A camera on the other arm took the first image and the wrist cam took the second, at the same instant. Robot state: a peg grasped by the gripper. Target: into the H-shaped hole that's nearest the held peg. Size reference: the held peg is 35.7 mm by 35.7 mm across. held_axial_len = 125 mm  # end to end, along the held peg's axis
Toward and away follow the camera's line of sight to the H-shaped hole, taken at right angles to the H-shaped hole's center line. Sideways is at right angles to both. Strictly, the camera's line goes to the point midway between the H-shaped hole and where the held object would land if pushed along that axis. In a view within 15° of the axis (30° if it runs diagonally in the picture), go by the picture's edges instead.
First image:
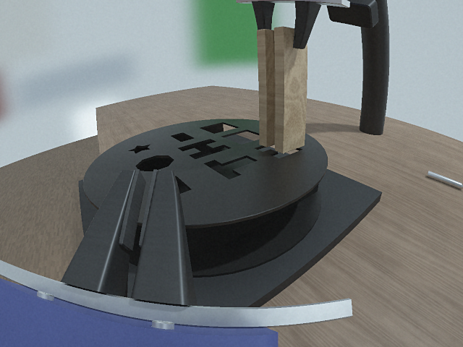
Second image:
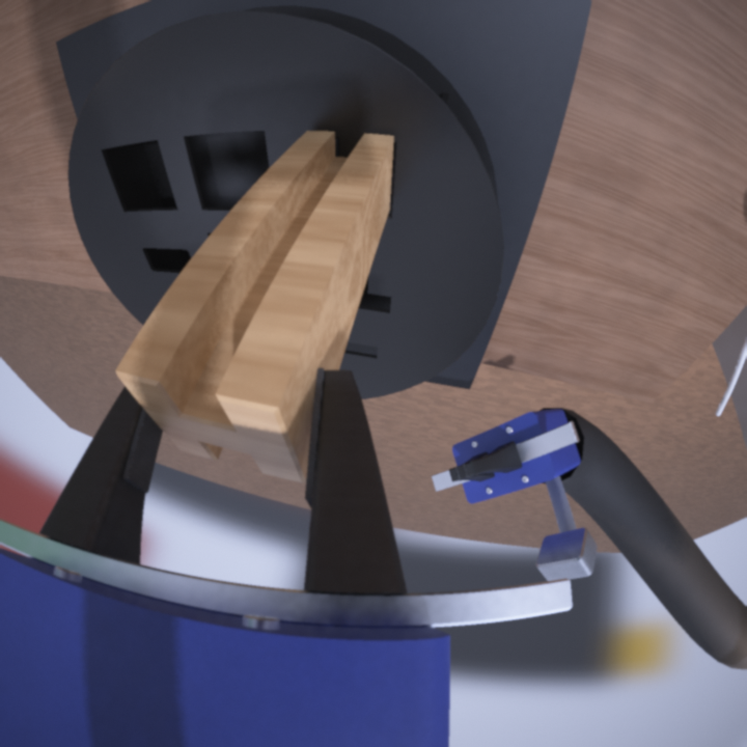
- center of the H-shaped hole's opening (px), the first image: (278, 148)
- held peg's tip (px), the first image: (281, 145)
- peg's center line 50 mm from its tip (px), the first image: (282, 100)
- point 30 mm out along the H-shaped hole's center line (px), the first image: (279, 122)
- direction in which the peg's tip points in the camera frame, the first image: [0.05, 0.89, 0.45]
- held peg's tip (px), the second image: (350, 170)
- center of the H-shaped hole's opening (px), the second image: (350, 177)
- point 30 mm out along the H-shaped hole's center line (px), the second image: (332, 210)
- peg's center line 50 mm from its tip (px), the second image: (314, 231)
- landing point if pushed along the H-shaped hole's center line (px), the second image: (351, 167)
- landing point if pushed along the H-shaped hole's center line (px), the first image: (281, 147)
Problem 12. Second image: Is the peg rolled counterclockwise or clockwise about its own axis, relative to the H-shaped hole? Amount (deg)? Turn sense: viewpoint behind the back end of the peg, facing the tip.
0.0°
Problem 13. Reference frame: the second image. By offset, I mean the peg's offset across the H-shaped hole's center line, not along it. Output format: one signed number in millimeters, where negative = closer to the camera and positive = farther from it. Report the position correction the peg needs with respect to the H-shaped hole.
4.7
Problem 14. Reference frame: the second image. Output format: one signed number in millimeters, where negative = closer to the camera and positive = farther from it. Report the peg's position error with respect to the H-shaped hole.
-4.7
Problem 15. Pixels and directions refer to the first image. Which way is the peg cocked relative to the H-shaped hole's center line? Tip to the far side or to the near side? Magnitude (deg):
0.0°
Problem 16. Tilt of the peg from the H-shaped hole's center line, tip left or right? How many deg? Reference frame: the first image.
left, 0.2°
